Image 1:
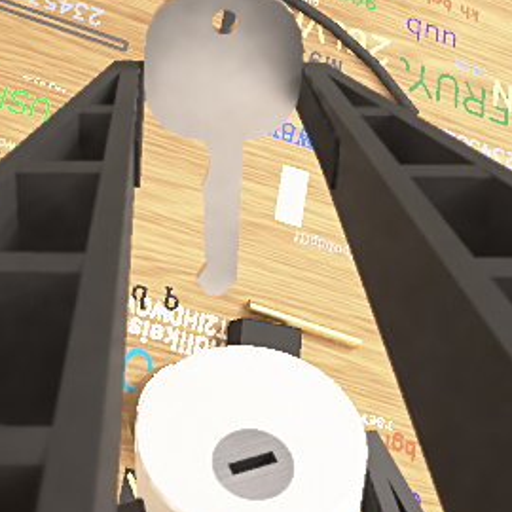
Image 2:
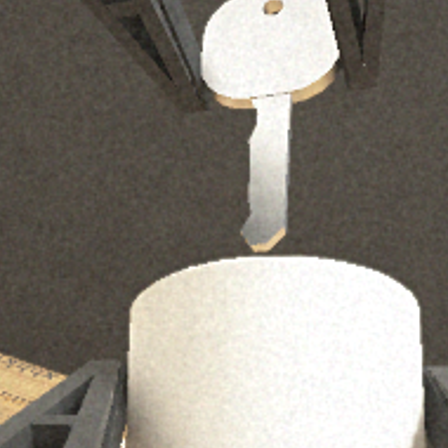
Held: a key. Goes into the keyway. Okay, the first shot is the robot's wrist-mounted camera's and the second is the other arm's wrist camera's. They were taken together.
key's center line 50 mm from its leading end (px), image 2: [274, 14]
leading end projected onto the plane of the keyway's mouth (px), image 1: [212, 365]
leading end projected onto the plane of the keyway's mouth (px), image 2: [260, 353]
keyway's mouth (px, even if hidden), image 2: [261, 297]
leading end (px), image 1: [214, 292]
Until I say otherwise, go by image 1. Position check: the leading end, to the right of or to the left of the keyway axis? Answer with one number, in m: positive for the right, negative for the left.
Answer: -0.0077
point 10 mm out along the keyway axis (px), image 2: [261, 230]
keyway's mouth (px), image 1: [252, 463]
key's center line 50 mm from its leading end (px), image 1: [223, 21]
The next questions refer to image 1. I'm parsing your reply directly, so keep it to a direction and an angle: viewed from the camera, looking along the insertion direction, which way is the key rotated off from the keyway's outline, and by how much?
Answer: clockwise 18°
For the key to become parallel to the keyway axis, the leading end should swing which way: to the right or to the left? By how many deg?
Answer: 0°
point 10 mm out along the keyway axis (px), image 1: [255, 420]
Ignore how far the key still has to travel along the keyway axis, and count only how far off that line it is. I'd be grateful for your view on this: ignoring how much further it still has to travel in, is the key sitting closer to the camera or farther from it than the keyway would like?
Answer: farther
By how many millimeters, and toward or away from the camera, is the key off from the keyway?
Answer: 20.4 mm away from the camera.
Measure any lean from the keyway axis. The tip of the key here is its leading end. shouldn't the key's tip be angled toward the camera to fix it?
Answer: no
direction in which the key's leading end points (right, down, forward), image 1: [-0.01, 0.95, 0.32]
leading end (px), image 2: [259, 247]
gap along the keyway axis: 0.0179 m
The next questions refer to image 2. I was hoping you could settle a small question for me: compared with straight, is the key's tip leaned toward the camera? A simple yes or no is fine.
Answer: Yes
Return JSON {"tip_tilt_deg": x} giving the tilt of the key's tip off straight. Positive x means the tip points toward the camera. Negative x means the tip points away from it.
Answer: {"tip_tilt_deg": 7}
